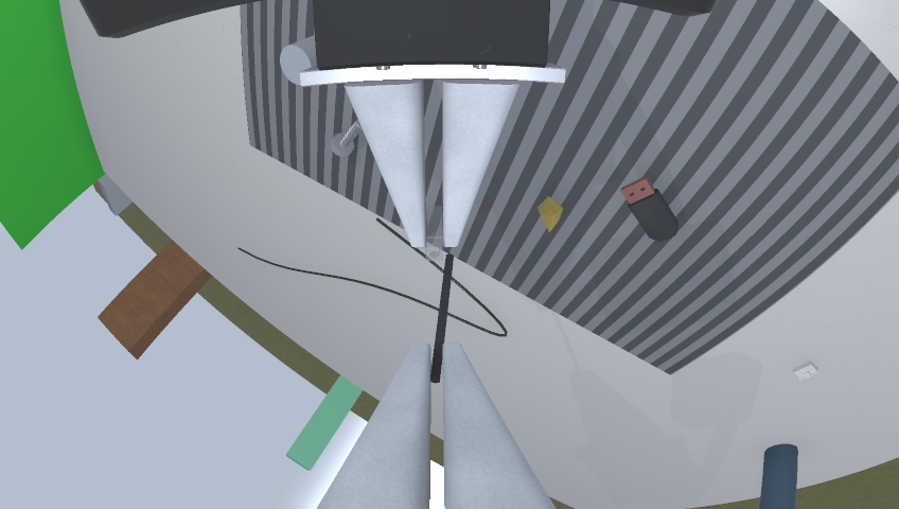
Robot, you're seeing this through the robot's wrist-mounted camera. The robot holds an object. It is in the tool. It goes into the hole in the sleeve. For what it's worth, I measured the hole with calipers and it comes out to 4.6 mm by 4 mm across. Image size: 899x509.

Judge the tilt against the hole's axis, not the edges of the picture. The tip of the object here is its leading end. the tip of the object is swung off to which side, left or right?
right

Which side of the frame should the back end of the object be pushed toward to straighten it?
Right

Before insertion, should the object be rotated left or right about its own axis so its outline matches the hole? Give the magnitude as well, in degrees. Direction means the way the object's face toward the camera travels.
Hard to tell from this view: somewhere between 7° left and 33° right. I'd look again from closer, or from another side.
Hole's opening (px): [434, 254]
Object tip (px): [449, 256]
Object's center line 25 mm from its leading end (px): [444, 302]
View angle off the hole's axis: 46°
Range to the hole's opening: 17.2 cm
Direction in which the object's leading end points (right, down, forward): [0.09, -0.72, 0.69]

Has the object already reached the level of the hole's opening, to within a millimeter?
Yes
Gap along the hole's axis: 0.6 mm
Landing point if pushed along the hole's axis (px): [449, 254]
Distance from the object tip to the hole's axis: 6.6 mm
